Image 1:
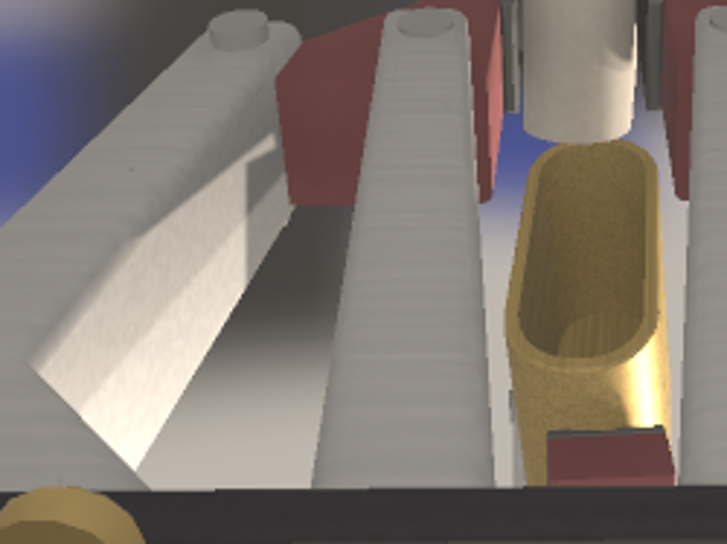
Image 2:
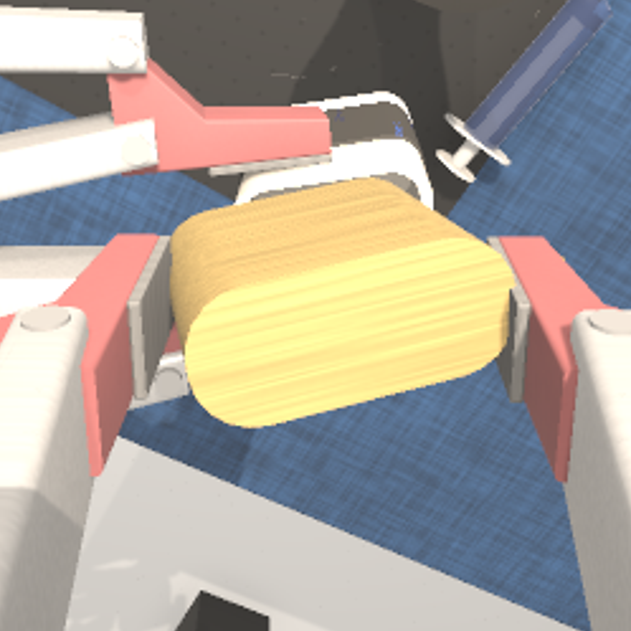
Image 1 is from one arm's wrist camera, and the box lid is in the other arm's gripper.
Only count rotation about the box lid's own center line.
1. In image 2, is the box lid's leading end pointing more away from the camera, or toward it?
Away
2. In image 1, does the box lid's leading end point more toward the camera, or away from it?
Toward
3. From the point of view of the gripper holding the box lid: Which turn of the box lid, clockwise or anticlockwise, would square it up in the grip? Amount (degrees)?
9 deg clockwise
